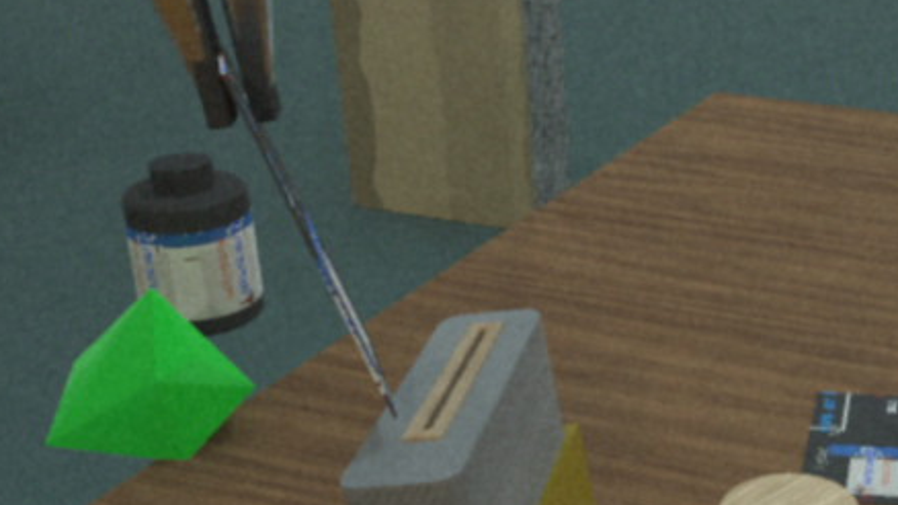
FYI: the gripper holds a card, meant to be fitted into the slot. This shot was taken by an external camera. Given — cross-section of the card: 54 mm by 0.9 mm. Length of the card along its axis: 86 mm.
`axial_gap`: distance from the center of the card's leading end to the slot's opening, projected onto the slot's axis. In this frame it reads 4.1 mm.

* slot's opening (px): (456, 374)
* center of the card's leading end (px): (382, 377)
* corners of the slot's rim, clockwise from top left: (479, 328), (486, 327), (429, 427), (420, 428)
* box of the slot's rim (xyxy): [420, 327, 486, 428]
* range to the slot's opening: 39.2 cm
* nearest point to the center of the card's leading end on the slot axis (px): (452, 359)
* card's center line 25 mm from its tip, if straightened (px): (358, 283)
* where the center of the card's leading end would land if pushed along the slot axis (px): (386, 392)
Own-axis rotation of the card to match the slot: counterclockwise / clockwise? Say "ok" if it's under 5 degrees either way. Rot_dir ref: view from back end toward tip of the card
clockwise
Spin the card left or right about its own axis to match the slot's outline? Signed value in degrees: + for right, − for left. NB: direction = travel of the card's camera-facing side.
-25
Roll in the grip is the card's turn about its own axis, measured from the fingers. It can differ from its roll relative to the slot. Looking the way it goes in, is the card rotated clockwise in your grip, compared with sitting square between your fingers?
No
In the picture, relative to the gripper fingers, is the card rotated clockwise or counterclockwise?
It's rotated counterclockwise.
